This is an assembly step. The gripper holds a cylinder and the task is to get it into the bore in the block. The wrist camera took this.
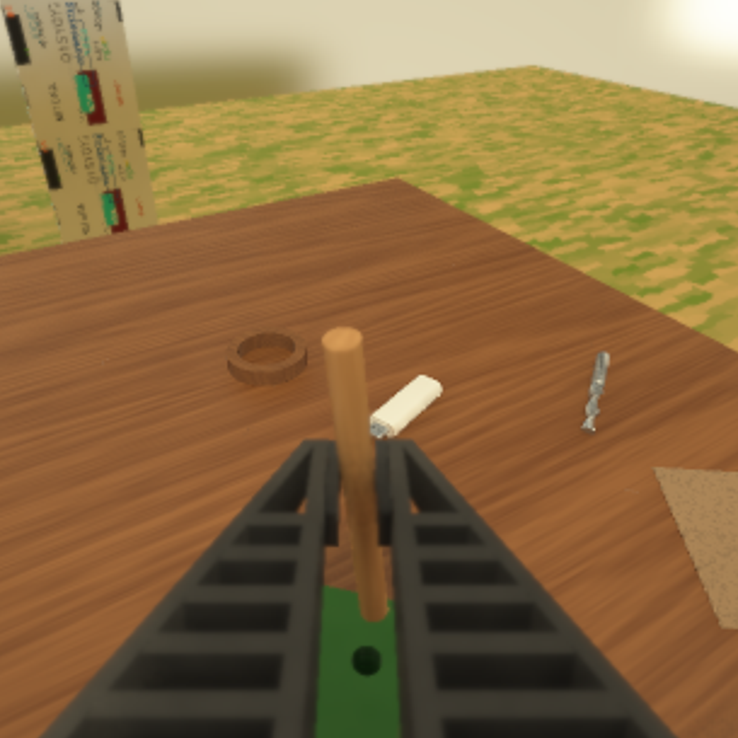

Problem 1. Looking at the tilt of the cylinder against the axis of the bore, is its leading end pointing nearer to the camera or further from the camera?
Further

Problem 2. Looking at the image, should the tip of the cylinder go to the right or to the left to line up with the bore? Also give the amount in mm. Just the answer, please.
1.3 mm left

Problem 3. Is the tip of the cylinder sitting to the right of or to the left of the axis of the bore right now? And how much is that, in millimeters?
1.3 mm right

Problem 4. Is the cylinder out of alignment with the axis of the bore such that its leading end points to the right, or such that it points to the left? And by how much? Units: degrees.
4.5° right

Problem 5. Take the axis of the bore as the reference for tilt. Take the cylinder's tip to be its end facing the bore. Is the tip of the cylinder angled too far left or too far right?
Too far right
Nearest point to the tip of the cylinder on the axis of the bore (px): (367, 607)
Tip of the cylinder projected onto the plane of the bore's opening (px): (372, 662)

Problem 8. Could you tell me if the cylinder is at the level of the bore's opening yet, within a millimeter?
No
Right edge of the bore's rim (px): (382, 660)
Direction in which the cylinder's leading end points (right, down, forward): [0.08, 0.83, 0.56]
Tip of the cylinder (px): (374, 608)
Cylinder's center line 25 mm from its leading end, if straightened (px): (375, 519)
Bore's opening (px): (366, 660)
